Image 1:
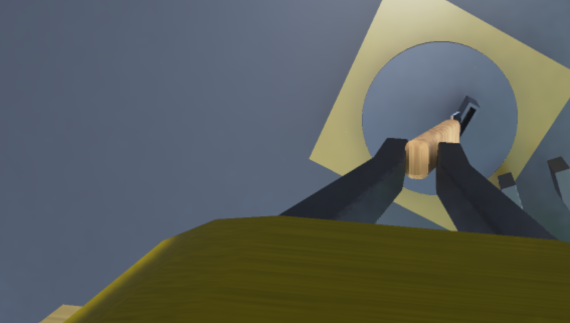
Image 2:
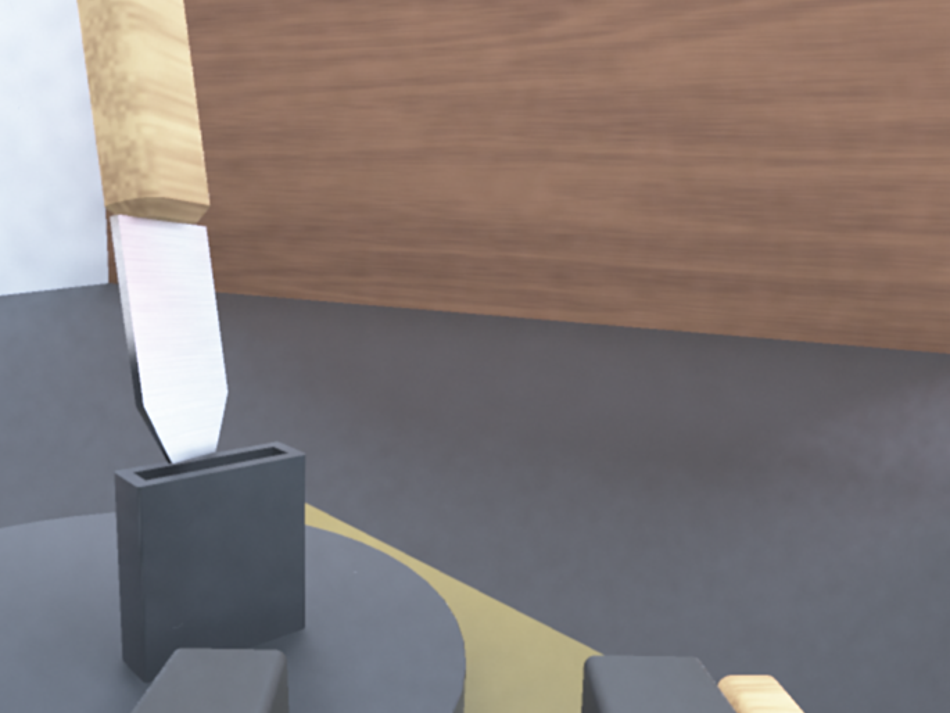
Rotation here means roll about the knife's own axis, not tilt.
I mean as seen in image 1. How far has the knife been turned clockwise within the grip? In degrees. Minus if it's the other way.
-4

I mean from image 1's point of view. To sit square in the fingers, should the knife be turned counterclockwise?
no

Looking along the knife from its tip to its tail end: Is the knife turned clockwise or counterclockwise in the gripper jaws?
clockwise

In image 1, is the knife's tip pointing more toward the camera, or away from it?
away
